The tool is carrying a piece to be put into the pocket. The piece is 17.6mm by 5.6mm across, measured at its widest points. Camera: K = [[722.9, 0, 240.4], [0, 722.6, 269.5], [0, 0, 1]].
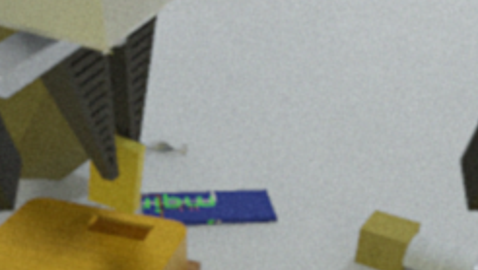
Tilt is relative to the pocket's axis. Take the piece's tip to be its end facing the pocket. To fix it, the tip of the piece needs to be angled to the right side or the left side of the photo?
It needs to be angled to the right side.
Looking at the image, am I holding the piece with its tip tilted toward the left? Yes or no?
Yes
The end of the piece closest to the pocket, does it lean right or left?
It leans left.
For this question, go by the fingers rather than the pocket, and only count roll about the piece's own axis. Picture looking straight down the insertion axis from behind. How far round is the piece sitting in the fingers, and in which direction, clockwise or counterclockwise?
9° counterclockwise
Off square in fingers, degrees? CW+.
-9°
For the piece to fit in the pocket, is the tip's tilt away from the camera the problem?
Yes
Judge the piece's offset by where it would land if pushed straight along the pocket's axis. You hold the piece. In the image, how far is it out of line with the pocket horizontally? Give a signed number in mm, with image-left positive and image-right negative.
+1.4 mm
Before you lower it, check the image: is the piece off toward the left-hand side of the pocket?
Yes
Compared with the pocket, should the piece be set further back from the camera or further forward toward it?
Further forward
